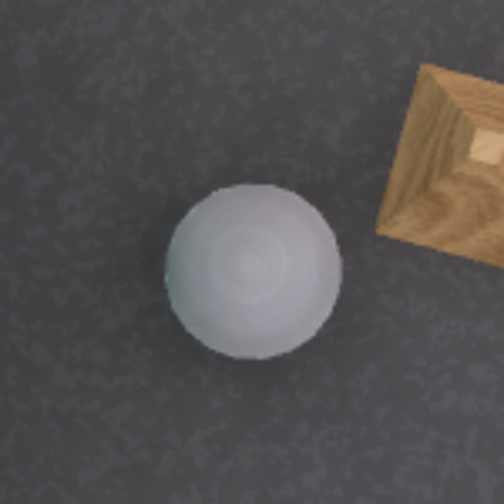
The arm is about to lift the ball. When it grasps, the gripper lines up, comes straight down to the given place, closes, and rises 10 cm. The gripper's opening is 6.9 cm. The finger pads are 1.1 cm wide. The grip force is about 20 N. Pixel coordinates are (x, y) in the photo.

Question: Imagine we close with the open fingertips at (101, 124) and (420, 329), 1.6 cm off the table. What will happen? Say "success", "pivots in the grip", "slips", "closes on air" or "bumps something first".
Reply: success
